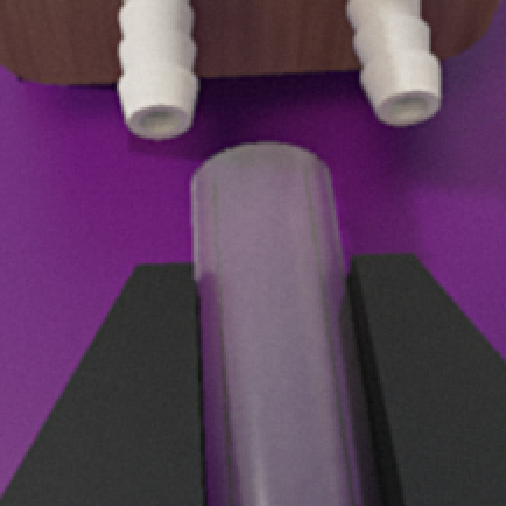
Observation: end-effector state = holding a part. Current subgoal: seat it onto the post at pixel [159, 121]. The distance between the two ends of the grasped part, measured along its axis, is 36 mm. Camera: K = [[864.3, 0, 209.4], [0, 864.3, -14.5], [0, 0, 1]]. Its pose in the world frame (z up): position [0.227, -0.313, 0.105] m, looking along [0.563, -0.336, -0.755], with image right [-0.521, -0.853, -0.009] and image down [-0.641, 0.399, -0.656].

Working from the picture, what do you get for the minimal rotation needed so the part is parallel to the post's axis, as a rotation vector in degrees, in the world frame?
[-2, -3, 1]
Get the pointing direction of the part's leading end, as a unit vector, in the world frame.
[0.87, -0.48, -0.07]
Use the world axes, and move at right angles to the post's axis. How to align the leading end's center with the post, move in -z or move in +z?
-z
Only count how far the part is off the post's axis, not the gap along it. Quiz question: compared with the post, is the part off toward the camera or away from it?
Toward it
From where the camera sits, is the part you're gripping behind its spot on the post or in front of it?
In front
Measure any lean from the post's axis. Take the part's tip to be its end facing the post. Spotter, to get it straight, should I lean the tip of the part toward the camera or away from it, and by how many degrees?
Toward the camera, 4°
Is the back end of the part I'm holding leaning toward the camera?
Yes.
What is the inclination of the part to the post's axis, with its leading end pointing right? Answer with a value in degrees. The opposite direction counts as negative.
1
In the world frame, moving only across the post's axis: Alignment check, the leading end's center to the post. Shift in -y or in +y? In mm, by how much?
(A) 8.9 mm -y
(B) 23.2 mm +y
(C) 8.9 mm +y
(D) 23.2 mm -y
C
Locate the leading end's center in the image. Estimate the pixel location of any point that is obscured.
(260, 181)
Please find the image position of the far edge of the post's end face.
(161, 138)
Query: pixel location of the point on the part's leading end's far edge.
(259, 216)
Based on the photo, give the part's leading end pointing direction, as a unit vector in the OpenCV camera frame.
[-0.04, -0.71, 0.70]
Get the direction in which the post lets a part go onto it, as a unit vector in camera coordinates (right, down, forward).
[-0.06, -0.75, 0.65]
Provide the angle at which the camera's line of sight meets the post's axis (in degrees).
58°
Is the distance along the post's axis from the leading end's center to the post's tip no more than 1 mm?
No
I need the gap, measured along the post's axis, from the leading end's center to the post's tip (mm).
10.9 mm
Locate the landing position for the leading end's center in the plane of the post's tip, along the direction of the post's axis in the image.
(250, 89)
